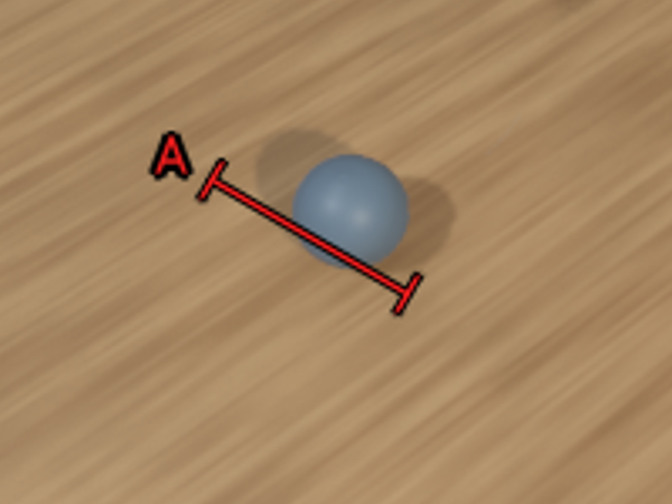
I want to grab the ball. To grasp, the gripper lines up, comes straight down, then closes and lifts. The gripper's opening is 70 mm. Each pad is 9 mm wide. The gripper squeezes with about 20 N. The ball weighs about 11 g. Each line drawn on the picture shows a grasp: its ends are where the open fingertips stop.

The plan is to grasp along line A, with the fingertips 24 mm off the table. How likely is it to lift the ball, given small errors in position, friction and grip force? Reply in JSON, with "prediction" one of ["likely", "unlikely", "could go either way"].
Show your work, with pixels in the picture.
Open fingertips: (212, 180) and (407, 294)
Way in: clear.
The fingers overlap it by 4 mm from their tips.
They only catch its edge, so the first finger pushes it aside.
Answer: {"prediction": "unlikely"}
